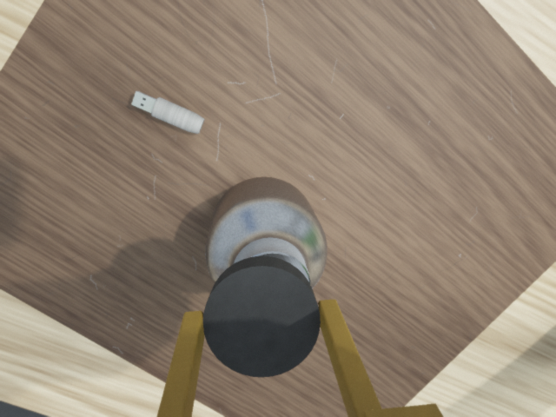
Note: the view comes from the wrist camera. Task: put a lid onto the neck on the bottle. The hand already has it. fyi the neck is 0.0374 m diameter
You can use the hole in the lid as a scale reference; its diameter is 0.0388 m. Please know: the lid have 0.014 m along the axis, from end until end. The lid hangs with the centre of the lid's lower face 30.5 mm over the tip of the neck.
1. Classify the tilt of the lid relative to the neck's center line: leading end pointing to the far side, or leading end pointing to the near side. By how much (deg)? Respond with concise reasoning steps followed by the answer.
Leading end at (262, 307)
10 mm back along its center line: (261, 318)
If it were straight, that would be at (263, 322)
The difference has a component of 3.8 px to the near side
At about 2.39 px/mm, that's 3.8 / 2.39 = 1.6 mm
Its rear end leans asin(1.6 / 10) = 9° that way, so its leading end points to the far side
Answer: Far side, 9°
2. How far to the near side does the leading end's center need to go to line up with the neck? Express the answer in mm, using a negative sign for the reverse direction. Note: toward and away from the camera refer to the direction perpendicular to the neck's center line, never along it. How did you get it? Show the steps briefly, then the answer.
Leading end at (262, 307), neck at (271, 288)
Gap along the axis ≈ 30.5 mm
Pushed straight on, it lands at (259, 272)
Its miss has a component of 17.5 px to the near side
Scale that way ≈ 1.93 px/mm
Offset = 17.5 / 1.93 = 9.1 mm
Answer: -9.1
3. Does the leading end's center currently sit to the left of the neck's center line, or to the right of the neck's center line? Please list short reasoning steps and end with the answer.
Leading end at (262, 307), neck at (271, 288)
Gap along the axis ≈ 30.5 mm
Pushed straight on, it lands at (259, 272)
Its miss has a component of 10.3 px left
Scale that way ≈ 2.15 px/mm
Offset = 10.3 / 2.15 = 4.8 mm
Answer: Left
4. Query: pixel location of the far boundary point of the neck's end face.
(274, 321)
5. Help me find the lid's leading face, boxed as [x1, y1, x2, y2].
[208, 256, 315, 357]
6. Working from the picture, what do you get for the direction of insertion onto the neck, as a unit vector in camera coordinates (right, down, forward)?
[-0.08, -0.30, 0.95]
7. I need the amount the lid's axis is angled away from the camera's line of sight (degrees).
22°
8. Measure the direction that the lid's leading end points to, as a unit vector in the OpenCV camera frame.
[-0.03, -0.14, 0.99]
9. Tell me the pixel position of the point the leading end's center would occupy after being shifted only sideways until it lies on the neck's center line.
(276, 326)
